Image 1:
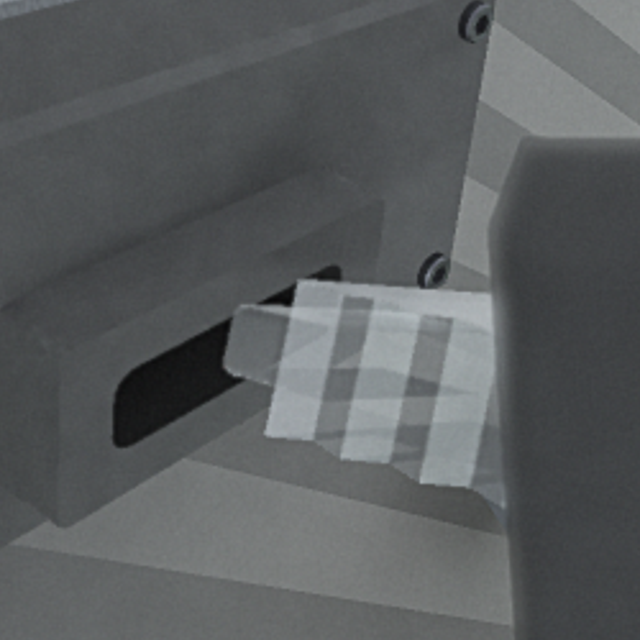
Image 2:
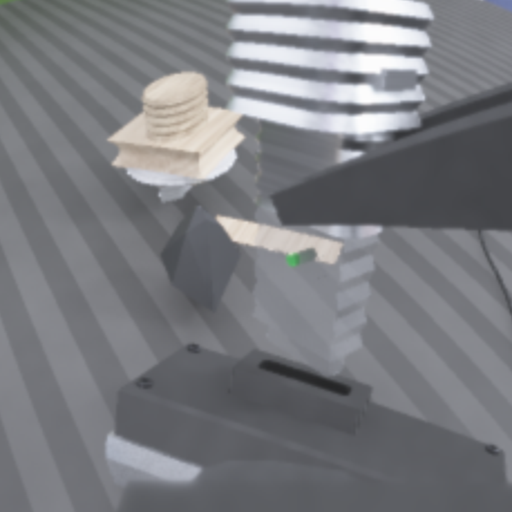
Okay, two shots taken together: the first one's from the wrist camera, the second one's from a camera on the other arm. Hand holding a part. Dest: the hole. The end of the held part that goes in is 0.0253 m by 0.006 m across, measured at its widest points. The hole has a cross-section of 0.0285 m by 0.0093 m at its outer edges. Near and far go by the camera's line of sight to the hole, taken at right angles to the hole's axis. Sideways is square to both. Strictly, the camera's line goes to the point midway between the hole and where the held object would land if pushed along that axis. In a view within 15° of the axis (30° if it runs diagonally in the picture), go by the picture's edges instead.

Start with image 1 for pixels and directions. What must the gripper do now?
Swing the part's rear end 13° toward the bottom of the picture and 8° away from the viewer, pivoting on its tip. Roll it 27° anticlockwise, as seen from its rear end. Move the part 5 mm toward the bottom of the picture and 4 mm away from the viewer. Then guide it straight in.
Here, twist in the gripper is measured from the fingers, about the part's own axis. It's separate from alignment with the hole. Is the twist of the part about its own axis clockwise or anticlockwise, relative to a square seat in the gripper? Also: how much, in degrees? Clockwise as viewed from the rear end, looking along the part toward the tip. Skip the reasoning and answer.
27° clockwise
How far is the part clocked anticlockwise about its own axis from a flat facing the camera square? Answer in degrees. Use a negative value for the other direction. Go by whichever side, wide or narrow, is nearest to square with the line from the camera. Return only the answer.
9
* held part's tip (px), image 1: x=318, y=338
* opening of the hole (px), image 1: x=235, y=350
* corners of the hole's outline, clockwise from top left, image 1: x=114, y=378, x=344, y=257, x=335, y=328, x=111, y=457
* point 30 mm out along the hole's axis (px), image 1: x=478, y=503
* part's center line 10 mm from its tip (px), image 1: x=405, y=361
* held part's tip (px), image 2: x=303, y=354
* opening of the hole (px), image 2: x=305, y=377
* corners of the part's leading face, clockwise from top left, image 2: x=266, y=340, x=280, y=333, x=341, y=370, x=328, y=377
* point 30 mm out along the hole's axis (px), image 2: x=328, y=281
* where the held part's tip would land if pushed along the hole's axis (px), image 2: x=296, y=382
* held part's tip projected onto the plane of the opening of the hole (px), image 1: x=248, y=295
